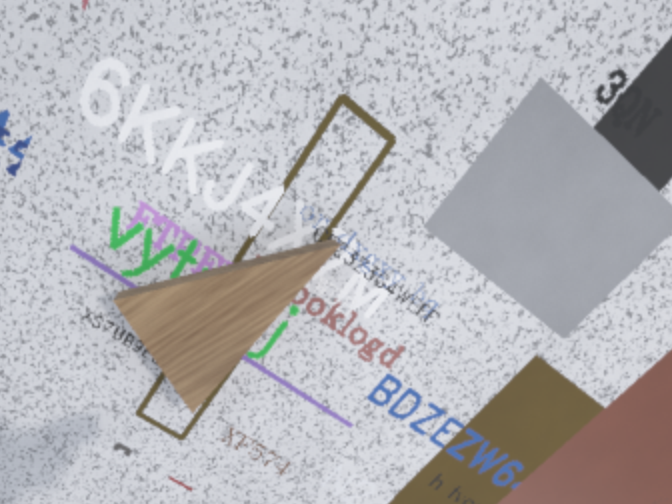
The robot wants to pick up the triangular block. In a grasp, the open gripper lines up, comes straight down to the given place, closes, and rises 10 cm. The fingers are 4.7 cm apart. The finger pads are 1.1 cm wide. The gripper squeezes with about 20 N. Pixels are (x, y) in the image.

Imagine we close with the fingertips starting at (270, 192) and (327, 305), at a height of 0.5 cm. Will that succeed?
Yes
